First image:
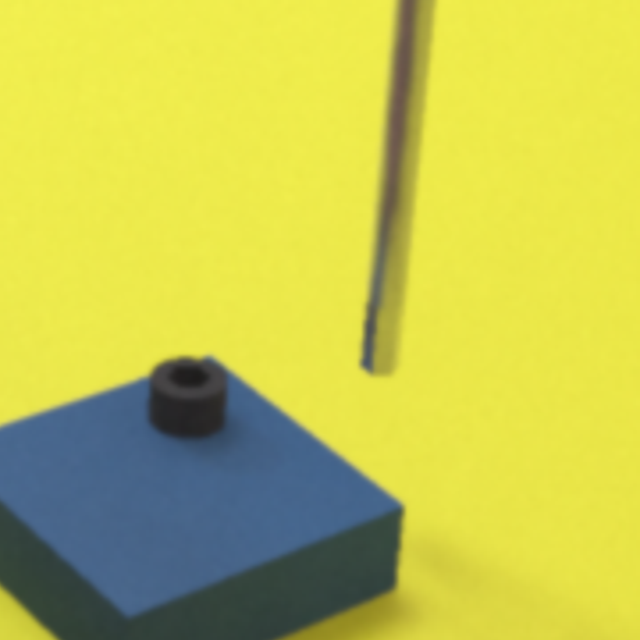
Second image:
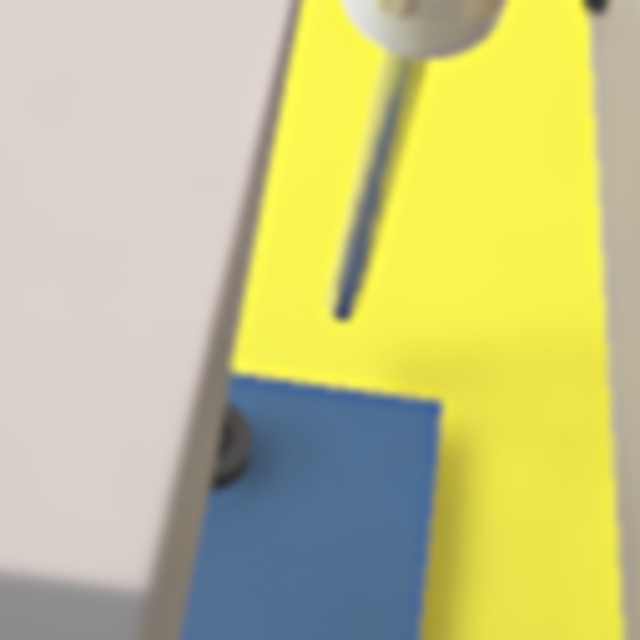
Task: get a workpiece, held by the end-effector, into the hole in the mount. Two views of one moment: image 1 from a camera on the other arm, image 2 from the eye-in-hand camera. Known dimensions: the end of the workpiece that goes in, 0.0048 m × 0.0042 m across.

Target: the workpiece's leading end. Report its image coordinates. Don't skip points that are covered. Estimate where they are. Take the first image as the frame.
(379, 368)
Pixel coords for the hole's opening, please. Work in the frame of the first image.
(188, 376)
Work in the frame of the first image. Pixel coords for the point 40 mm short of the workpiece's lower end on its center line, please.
(408, 69)
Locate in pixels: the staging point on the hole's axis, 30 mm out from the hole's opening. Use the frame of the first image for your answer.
(199, 151)
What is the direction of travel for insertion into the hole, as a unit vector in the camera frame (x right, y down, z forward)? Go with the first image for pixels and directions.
[-0.10, 0.85, 0.52]
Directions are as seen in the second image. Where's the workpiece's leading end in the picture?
(342, 307)
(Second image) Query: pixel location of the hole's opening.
(213, 437)
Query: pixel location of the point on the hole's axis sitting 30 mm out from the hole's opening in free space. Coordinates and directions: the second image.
(215, 343)
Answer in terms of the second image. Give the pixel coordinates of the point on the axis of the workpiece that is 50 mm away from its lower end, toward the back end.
(388, 126)
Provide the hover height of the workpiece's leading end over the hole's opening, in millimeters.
2.4 mm
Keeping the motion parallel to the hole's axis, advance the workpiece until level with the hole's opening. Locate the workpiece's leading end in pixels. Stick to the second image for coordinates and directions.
(341, 314)
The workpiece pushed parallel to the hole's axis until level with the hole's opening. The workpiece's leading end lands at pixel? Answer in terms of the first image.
(377, 385)
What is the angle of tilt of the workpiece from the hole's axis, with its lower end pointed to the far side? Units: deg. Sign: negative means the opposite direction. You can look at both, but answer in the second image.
1
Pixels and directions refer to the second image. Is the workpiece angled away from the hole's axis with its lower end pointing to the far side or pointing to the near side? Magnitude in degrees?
Far side, 1°
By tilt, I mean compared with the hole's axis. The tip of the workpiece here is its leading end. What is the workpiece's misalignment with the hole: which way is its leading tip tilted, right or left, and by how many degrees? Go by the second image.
Left, 2 degrees
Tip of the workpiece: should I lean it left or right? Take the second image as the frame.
Right.
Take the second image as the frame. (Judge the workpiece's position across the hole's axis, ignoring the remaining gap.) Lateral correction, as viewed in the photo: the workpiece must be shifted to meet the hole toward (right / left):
Left
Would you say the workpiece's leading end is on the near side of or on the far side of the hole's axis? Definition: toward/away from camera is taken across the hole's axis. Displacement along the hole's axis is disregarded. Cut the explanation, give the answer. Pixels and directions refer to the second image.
Far side
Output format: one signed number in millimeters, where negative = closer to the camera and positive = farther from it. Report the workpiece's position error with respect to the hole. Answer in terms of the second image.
17.2
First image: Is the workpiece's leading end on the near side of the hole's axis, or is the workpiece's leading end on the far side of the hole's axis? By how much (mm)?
Far side, 1.0 mm
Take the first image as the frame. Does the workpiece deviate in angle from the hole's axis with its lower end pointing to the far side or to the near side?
Far side
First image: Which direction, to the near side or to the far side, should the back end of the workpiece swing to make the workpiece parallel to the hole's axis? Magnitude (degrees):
Far side, 2°
